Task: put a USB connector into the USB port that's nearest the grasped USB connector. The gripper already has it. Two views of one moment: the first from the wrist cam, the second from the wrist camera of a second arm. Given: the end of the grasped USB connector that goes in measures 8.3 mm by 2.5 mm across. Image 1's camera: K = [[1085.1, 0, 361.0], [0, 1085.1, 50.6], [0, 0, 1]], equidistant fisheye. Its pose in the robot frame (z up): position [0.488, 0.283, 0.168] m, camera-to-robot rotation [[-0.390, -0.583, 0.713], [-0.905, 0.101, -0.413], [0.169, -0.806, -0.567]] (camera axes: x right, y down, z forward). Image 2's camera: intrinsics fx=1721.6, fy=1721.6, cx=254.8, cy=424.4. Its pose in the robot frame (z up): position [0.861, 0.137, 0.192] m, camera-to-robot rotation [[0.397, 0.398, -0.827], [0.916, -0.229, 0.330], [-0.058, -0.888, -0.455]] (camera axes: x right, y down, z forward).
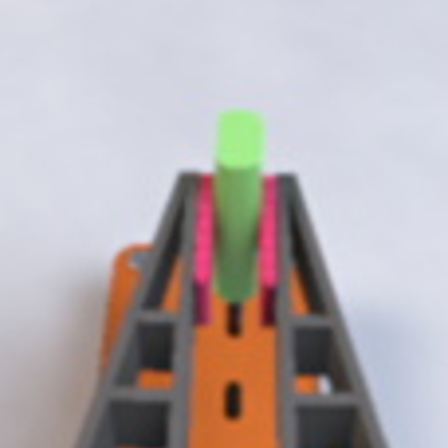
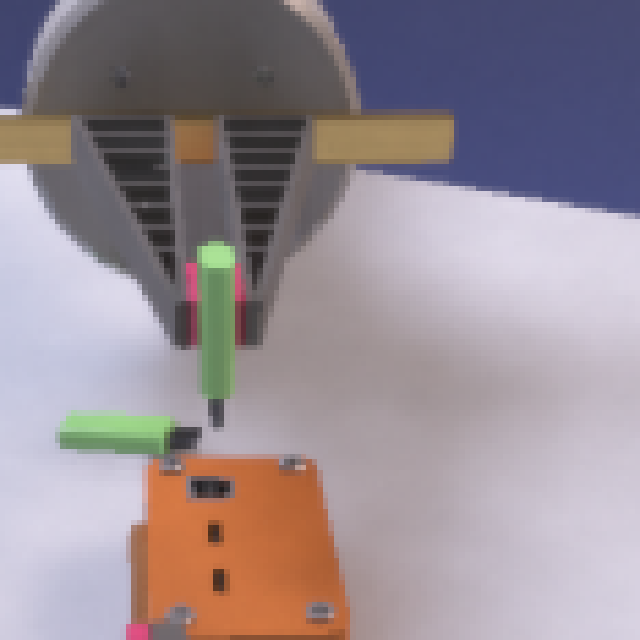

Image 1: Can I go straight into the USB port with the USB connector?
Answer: Yes. It's lined up and straight, so slide it straight in.
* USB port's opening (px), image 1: (232, 400)
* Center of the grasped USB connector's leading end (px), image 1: (234, 305)
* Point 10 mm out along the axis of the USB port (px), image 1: (233, 364)
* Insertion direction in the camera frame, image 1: [-0.09, 0.81, 0.58]
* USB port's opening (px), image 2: (215, 532)
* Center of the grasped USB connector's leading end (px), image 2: (216, 420)
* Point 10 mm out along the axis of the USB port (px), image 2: (215, 488)
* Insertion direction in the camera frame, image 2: [-0.02, 0.89, 0.45]
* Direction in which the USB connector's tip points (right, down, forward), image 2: [-0.02, 0.89, 0.45]
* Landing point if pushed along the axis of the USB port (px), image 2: (215, 532)
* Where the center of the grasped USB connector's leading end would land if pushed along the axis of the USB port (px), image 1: (232, 400)
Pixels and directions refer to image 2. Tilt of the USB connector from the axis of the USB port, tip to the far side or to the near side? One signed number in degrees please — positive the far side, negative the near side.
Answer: 0
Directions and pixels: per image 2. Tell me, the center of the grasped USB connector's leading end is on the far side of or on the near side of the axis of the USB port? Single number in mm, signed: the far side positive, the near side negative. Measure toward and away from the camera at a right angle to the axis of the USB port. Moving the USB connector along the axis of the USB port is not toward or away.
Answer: 0
